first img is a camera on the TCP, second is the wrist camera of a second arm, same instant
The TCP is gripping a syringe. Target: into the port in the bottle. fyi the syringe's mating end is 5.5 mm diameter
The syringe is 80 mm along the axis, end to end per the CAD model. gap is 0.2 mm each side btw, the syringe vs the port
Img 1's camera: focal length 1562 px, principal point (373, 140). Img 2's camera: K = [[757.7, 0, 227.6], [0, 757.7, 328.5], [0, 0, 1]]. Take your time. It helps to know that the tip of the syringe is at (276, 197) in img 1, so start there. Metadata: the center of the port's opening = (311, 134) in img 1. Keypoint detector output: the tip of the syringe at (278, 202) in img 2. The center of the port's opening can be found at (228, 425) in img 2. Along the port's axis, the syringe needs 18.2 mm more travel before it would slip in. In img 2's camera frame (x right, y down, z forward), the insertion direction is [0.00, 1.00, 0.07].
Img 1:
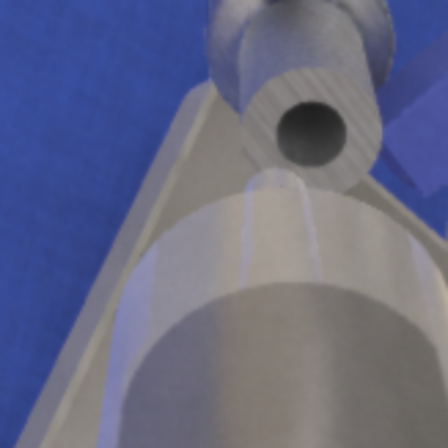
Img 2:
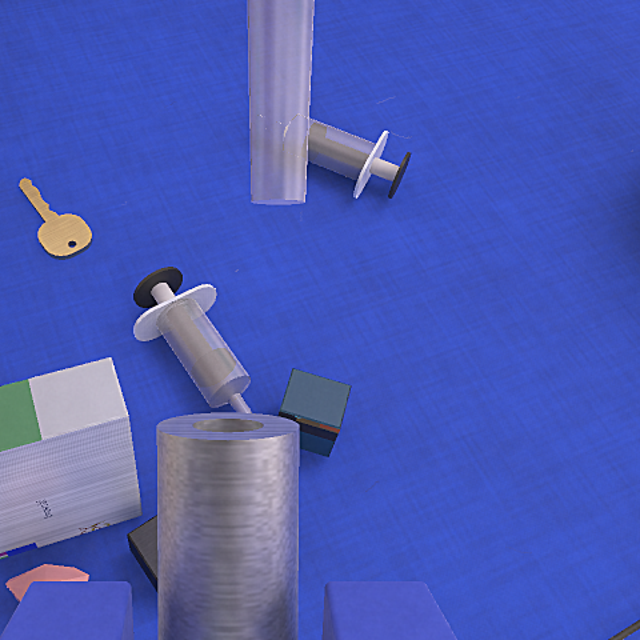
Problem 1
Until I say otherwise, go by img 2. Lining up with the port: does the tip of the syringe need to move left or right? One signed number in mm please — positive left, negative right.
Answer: 4.1

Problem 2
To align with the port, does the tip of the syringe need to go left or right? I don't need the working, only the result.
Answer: Left

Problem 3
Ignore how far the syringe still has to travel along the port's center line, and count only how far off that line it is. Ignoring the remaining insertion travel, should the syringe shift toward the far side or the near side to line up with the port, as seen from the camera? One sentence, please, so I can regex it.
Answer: It should shift toward the near side.

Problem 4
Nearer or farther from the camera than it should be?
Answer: farther
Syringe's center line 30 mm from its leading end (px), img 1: (291, 426)
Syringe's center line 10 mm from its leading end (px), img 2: (279, 77)
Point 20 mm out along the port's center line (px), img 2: (228, 177)
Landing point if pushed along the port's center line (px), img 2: (277, 422)
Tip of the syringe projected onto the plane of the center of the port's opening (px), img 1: (270, 105)
